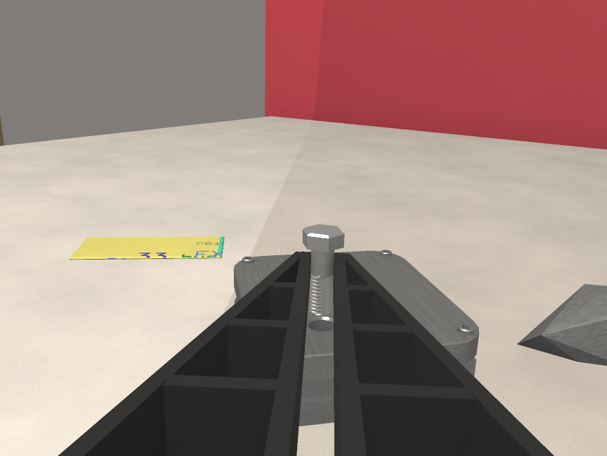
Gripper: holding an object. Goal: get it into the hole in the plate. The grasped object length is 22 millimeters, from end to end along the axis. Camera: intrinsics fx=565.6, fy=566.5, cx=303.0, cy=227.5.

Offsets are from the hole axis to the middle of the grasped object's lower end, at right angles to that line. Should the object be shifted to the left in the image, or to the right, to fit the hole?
It should be shifted to the right.
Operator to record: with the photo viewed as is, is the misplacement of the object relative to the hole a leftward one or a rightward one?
Leftward
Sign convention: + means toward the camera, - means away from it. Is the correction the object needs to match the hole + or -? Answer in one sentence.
The correction is -.
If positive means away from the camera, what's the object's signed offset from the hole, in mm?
-2 mm
